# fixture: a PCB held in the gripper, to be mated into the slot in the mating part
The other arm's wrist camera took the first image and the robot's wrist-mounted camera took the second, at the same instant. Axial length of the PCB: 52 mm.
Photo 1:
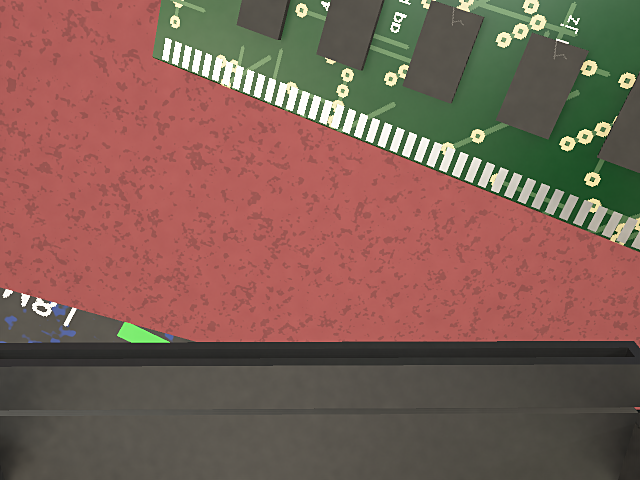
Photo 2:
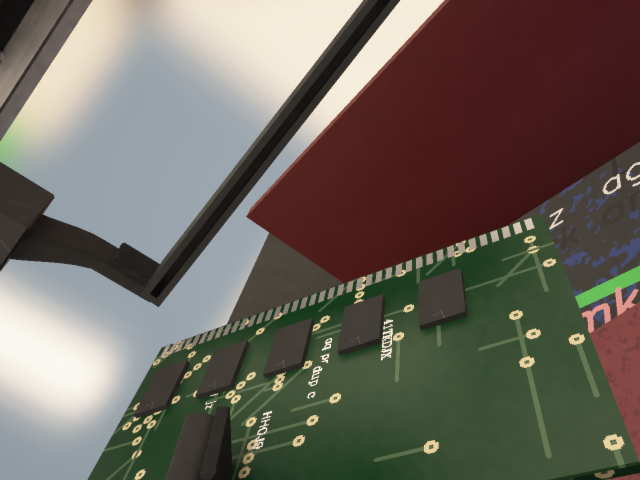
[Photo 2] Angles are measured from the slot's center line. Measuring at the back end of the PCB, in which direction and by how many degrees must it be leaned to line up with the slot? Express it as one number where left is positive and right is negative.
-10°
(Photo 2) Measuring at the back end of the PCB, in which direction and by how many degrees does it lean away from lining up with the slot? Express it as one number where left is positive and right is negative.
+10°
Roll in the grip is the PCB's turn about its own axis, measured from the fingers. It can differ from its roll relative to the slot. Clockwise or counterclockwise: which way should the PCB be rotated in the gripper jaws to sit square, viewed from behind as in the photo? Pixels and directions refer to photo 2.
Clockwise
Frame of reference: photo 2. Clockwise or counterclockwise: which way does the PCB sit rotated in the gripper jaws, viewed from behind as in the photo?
Counterclockwise
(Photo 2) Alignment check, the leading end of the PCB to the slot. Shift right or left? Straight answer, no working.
Left
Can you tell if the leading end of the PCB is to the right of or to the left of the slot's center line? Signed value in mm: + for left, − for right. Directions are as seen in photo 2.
-14
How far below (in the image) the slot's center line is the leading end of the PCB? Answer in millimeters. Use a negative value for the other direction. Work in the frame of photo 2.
23
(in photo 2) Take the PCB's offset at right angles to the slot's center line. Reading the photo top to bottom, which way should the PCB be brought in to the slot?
Toward the top
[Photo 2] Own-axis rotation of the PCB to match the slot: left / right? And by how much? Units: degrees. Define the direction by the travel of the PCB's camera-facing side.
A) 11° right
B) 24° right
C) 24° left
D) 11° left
C
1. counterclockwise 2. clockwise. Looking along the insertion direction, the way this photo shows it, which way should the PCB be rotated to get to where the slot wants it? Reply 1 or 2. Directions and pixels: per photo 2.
1
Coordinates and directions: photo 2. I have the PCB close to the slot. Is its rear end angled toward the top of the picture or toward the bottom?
Bottom
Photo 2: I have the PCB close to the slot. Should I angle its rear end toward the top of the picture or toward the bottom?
Top
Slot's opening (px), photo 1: (314, 353)
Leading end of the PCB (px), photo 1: (374, 144)
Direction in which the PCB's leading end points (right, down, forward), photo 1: [-0.28, 0.87, 0.41]
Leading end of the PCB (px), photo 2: (331, 291)
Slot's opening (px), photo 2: (262, 155)
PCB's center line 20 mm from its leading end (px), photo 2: (316, 359)
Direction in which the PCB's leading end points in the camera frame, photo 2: [0.14, -0.50, 0.86]
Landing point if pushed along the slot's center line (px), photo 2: (326, 256)
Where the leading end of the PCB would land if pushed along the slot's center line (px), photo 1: (368, 261)
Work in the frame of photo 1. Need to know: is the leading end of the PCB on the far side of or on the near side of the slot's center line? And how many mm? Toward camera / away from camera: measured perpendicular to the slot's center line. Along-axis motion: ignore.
26 mm to the far side
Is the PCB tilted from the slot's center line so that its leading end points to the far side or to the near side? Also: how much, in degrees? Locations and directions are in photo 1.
1° to the near side
